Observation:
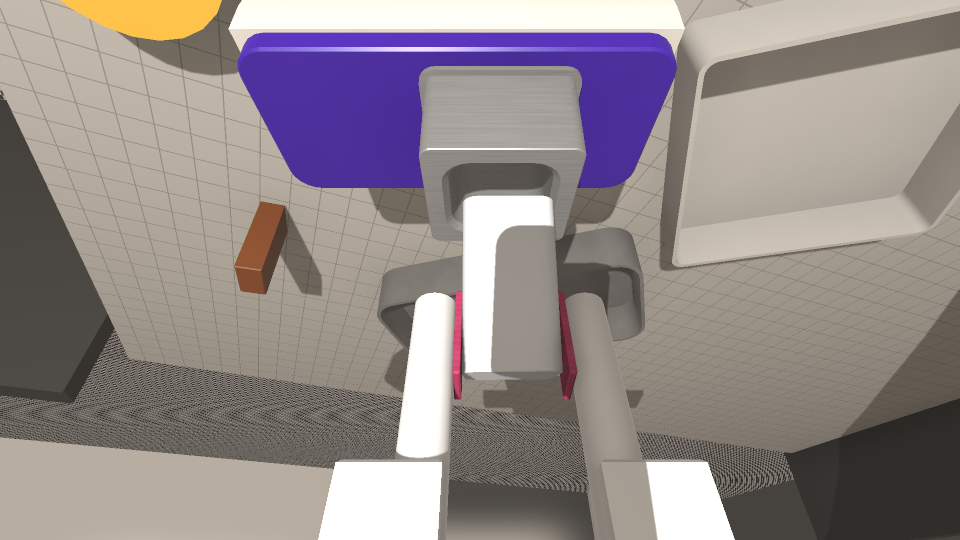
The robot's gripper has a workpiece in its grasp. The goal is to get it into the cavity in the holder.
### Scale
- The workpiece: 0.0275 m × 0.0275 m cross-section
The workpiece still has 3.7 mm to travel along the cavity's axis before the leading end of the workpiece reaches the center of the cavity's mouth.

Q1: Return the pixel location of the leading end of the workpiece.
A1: (506, 214)
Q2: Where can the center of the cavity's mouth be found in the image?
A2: (499, 201)
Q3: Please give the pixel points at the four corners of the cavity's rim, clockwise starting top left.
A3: (446, 167), (557, 167), (543, 229), (452, 229)
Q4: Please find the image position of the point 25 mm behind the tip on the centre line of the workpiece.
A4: (508, 288)
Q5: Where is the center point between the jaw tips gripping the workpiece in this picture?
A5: (508, 305)
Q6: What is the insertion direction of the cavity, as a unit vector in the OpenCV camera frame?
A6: [0.00, -0.87, 0.49]
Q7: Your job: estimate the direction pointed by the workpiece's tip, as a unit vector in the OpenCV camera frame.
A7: [-0.01, -0.95, 0.30]
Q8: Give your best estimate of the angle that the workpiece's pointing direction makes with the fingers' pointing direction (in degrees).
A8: 28°
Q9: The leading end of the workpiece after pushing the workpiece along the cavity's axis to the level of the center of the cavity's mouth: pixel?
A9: (505, 205)
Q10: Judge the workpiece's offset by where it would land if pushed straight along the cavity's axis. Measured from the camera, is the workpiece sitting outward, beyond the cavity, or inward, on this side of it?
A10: Outward
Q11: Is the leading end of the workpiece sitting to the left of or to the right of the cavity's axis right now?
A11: right
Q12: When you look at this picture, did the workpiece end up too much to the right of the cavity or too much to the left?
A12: right
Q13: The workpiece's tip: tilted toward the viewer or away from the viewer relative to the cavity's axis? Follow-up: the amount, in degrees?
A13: toward, 12°
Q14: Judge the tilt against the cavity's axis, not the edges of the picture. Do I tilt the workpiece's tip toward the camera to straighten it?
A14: No.
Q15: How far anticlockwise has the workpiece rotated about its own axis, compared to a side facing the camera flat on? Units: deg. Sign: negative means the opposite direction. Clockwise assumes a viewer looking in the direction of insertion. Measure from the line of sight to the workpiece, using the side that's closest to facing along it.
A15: -4
